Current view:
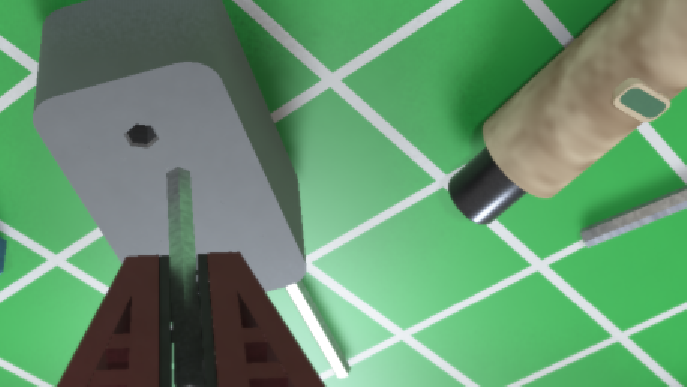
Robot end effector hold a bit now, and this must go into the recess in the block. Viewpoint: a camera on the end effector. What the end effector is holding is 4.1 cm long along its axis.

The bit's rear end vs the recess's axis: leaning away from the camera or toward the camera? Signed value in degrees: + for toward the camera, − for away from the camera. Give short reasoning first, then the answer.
If it were straight, the bit would be seen about 46° from end-on
It's seen about 34° from end-on
Its rear end leans 46 - 34 = 12° toward the camera, so its tip points away from the camera
Answer: 12
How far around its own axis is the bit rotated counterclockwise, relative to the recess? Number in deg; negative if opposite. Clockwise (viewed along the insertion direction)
-17
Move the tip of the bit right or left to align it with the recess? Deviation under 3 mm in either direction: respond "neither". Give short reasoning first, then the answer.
Tip at (178, 176), recess at (141, 135)
Gap along the axis ≈ 10.2 mm
Pushed straight in, it lands at (178, 122)
Its miss has a component of 36.7 px right
Scale that way ≈ 7.36 px/mm
Offset = 36.7 / 7.36 = 5.0 mm
Answer: Left
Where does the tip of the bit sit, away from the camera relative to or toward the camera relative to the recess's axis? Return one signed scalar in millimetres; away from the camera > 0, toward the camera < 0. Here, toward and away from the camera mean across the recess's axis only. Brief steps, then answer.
Tip at (178, 176), recess at (141, 135)
Gap along the axis ≈ 10.2 mm
Pushed straight in, it lands at (178, 122)
Its miss has a component of 13.7 px toward the camera
Scale that way ≈ 5.29 px/mm
Offset = 13.7 / 5.29 = 2.6 mm
Answer: -2.6
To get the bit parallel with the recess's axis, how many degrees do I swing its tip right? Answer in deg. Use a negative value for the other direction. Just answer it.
1
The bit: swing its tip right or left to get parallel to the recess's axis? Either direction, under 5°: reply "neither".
neither
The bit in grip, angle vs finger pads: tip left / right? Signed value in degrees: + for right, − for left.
0
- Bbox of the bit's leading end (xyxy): [166, 166, 191, 187]
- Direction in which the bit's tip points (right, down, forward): [-0.09, -0.59, 0.80]
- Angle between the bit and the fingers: 12°
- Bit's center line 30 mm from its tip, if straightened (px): (179, 366)
